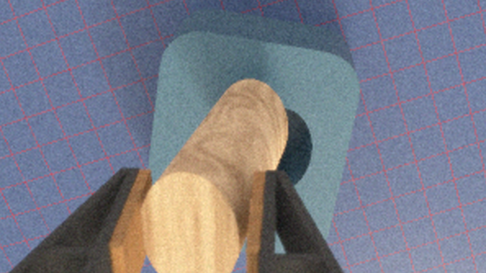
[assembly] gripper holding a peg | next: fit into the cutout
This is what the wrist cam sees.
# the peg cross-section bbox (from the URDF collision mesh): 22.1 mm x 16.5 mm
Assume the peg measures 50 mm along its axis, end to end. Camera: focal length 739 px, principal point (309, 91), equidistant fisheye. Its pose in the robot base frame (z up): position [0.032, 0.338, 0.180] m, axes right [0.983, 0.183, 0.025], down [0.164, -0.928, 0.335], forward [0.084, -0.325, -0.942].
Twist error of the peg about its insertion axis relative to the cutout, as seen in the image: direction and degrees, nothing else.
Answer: counterclockwise 9°

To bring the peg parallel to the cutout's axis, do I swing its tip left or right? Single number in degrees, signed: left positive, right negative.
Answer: +9

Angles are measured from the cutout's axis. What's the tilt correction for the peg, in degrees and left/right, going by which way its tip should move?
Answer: 9° left

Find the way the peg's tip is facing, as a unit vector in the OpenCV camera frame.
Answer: [0.13, -0.30, 0.95]

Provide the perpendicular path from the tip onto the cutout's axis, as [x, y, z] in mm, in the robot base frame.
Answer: [6.7, -7.9, 0.0]

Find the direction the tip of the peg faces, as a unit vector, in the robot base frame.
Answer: [0.16, -0.01, -0.99]

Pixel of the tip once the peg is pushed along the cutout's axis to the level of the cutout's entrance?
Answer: (252, 116)

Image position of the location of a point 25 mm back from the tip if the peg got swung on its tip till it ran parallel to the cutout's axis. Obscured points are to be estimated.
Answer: (245, 176)

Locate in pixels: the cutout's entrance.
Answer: (275, 151)

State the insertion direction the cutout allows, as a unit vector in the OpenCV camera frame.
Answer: [-0.02, -0.33, 0.94]

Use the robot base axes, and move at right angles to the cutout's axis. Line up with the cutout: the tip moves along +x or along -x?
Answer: +x

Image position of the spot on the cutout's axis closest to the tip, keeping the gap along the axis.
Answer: (275, 163)

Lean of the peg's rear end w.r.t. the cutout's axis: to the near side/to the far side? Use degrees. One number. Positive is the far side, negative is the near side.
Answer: -1

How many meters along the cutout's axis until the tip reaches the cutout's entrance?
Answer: 0.0064 m

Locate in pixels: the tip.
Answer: (251, 126)

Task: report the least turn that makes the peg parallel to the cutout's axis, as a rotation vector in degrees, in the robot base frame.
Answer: [0, 9, 0]

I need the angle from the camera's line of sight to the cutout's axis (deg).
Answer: 24

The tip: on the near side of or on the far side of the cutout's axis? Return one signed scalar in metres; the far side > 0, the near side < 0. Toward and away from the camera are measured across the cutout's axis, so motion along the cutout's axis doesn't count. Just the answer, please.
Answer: -0.0085

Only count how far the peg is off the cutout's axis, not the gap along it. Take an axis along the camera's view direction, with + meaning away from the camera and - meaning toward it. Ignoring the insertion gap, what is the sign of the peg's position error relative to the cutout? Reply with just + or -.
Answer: -
